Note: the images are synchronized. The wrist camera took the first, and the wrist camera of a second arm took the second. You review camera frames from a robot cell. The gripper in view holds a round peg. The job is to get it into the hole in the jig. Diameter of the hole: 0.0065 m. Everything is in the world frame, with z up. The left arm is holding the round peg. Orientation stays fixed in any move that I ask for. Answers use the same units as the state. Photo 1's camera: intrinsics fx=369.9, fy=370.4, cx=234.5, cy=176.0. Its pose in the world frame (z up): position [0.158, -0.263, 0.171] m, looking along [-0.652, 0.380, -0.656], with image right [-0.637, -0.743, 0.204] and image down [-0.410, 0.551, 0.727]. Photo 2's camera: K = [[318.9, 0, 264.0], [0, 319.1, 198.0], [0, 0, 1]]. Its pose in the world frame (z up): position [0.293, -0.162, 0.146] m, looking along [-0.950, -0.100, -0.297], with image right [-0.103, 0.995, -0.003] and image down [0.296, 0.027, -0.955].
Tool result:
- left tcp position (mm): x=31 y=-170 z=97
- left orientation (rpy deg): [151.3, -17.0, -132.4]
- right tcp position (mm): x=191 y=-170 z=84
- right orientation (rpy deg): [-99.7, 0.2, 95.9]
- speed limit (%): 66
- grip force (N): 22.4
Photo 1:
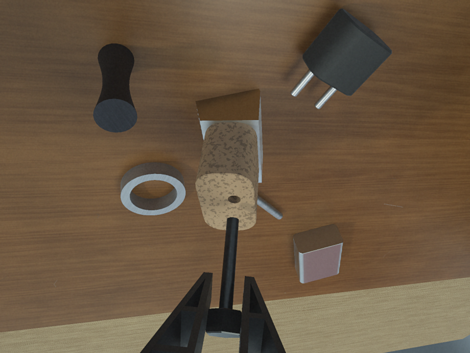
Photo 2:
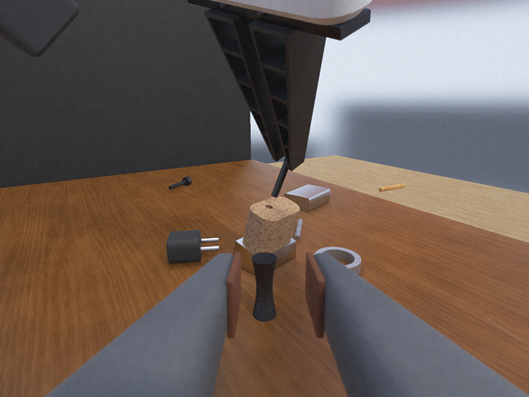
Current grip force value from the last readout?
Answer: 22.4 N
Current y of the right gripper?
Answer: -170 mm
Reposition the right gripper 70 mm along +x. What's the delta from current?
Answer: x=70 y=0 z=0
